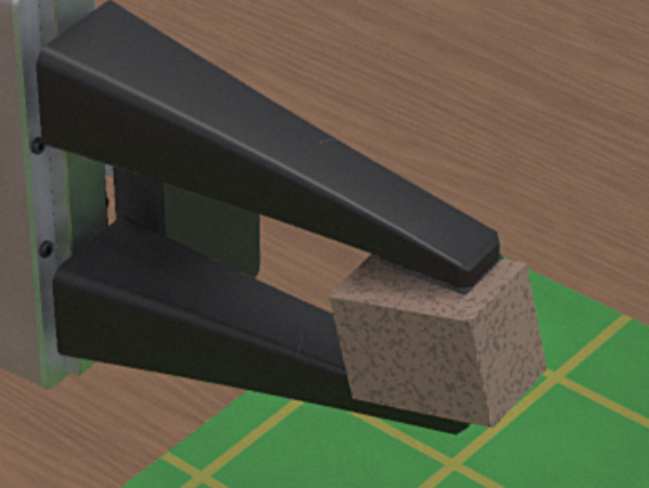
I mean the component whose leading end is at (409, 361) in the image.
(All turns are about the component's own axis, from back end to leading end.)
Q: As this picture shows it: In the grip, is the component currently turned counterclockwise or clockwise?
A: Counterclockwise

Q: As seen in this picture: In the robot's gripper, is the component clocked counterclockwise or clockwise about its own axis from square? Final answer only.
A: Counterclockwise

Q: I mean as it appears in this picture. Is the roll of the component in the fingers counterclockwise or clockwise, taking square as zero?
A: Counterclockwise
